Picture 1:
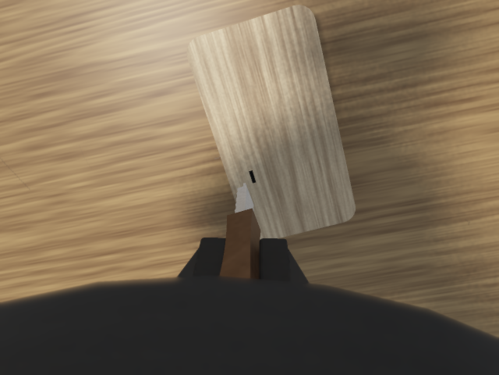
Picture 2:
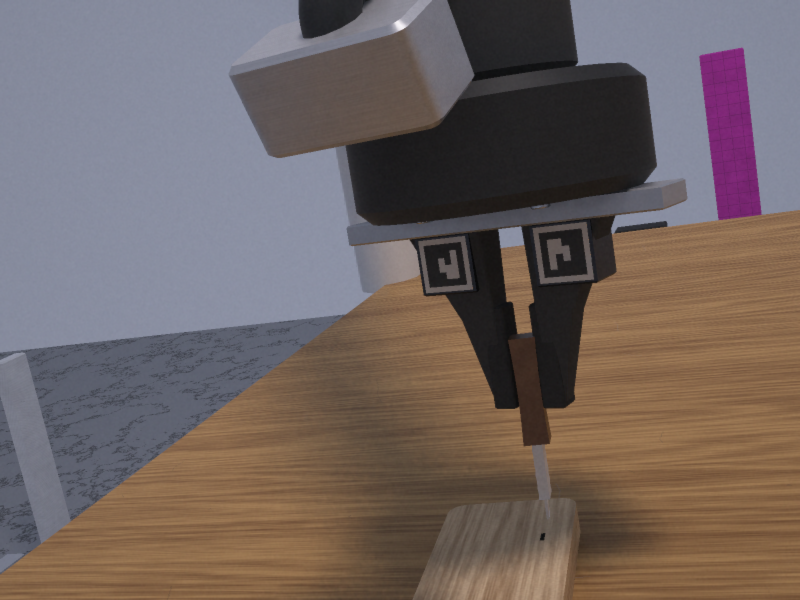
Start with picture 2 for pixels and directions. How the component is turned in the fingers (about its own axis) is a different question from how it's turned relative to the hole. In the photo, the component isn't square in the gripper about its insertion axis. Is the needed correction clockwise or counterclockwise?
Clockwise

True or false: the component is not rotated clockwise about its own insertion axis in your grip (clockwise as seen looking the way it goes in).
True

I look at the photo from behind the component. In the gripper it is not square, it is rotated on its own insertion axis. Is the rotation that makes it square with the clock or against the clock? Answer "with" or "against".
with

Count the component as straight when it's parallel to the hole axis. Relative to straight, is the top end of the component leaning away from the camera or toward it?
It leans 4 degrees away from the camera.

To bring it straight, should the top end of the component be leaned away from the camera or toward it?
Lean it 4 degrees toward the camera.

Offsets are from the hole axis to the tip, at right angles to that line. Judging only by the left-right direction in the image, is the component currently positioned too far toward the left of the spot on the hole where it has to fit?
No

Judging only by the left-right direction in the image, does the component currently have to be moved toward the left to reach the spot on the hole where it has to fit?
Yes

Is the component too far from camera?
Yes

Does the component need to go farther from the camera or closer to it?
Closer to the camera, by 1 mm.

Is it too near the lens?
No
